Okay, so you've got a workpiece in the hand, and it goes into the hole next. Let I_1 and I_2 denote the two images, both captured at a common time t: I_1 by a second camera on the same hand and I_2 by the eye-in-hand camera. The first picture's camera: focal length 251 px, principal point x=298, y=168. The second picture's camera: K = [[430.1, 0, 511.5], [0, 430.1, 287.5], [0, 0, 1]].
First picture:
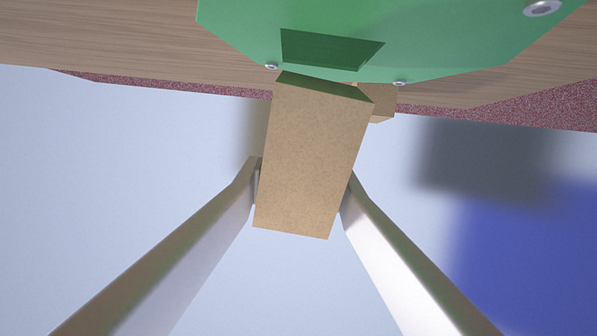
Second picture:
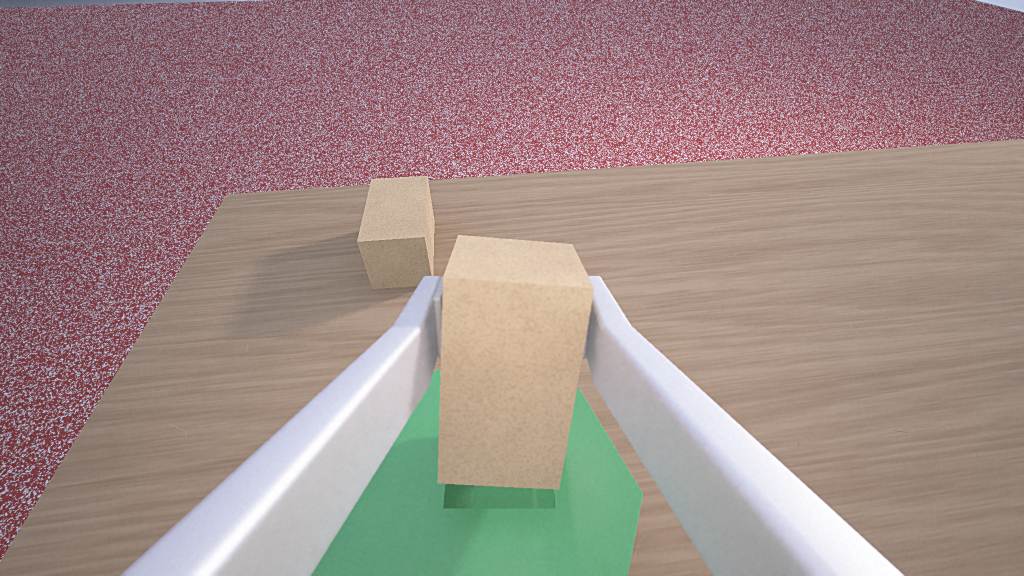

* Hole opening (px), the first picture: x=325, y=54
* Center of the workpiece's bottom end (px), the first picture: x=322, y=84
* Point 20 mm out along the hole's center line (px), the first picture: x=319, y=105
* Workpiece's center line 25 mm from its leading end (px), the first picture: x=308, y=142
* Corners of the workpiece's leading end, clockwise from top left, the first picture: x=282, y=69, x=356, y=86, x=375, y=103, x=274, y=81
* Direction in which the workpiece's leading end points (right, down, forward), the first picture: [0.21, -0.87, -0.45]
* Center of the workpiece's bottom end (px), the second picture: x=499, y=442
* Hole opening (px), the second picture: x=500, y=453
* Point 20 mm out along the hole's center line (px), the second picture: x=498, y=424
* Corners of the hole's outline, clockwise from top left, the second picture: x=453, y=407, x=548, y=407, x=555, y=508, x=442, y=508
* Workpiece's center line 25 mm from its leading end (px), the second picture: x=505, y=376
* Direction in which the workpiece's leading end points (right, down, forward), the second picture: [-0.09, 0.92, 0.39]
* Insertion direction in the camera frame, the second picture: [0.00, 0.71, 0.70]
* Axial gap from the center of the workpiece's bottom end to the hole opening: 12.2 mm
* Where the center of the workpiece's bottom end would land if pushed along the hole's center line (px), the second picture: x=500, y=459
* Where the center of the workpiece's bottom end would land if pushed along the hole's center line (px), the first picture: x=326, y=52

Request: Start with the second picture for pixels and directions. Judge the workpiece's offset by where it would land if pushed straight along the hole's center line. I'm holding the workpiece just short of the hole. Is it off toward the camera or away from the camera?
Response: It's off toward the camera.

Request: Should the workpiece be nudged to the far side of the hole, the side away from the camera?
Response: Yes

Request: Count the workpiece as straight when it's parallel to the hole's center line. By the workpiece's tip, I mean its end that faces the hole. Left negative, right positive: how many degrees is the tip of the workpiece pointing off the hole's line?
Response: -6.2°

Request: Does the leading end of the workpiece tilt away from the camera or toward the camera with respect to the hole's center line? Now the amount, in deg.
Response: 21.3° toward

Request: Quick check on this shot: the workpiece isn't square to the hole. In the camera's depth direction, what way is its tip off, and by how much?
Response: Toward the camera, 21.3°
